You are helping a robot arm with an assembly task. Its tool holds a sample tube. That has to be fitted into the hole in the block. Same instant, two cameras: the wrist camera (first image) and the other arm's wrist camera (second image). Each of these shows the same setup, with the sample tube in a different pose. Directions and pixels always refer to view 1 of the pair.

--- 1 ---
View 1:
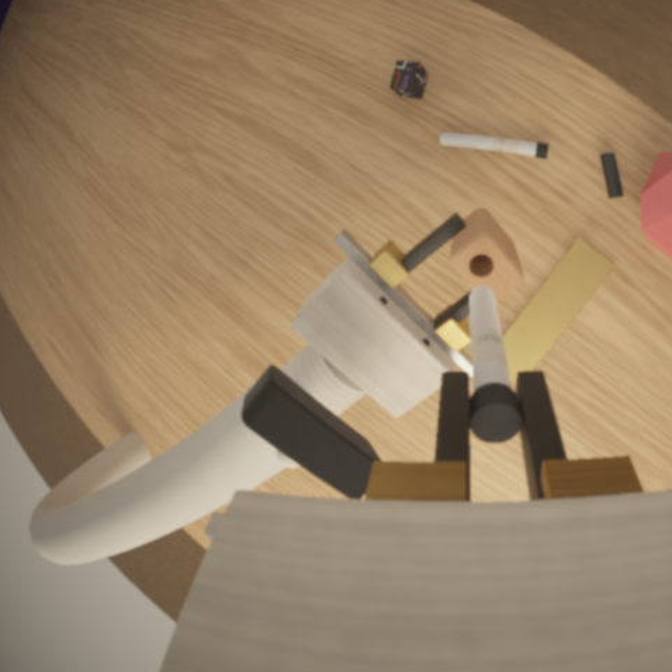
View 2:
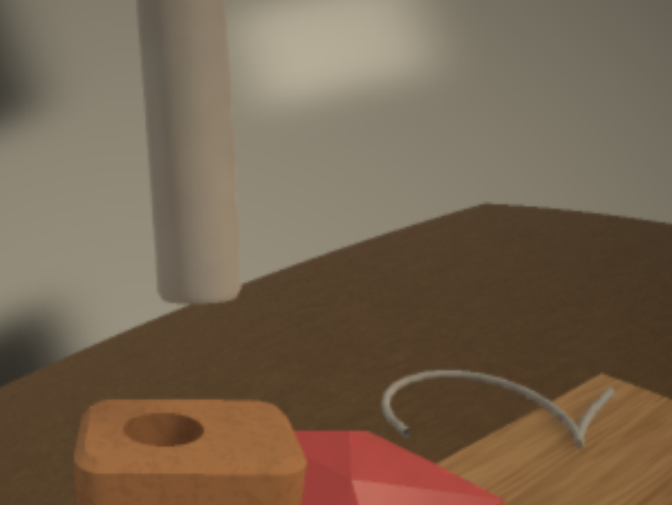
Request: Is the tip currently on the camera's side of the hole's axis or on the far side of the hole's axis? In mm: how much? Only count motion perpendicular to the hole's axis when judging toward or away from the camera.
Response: 5.7 mm to the far side

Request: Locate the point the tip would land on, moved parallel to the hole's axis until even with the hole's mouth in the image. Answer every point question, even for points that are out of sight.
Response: (480, 276)

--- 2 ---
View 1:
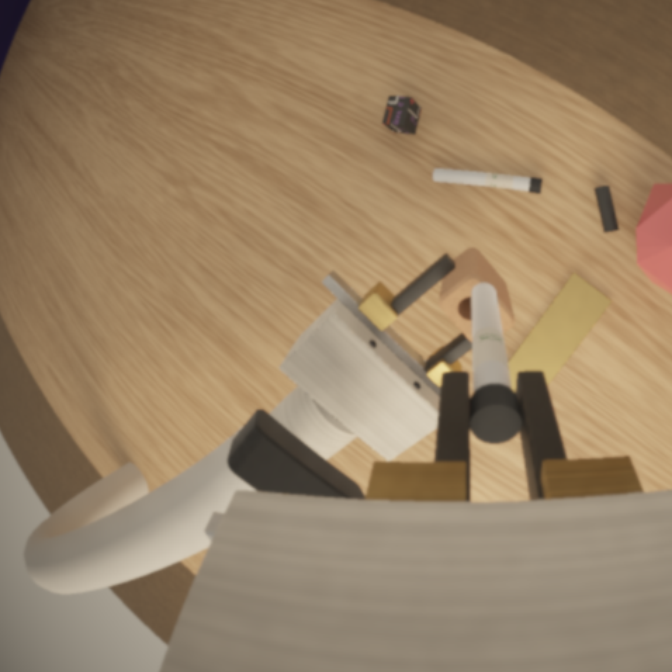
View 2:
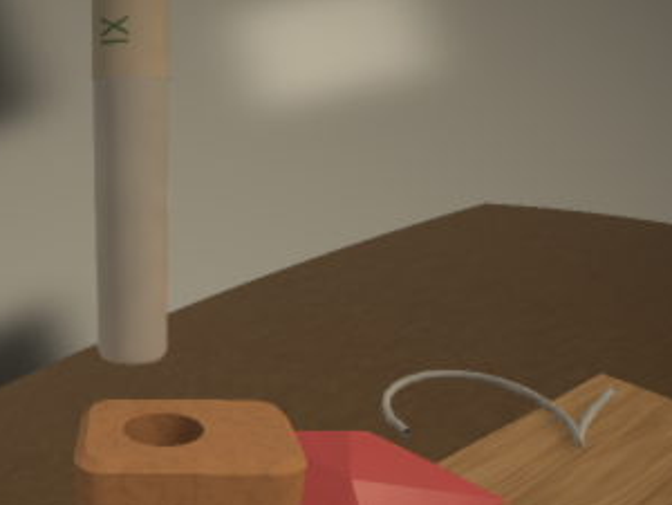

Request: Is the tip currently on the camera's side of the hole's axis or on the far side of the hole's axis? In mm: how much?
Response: 10.3 mm to the camera's side

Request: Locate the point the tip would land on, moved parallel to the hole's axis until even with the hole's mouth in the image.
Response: (482, 287)
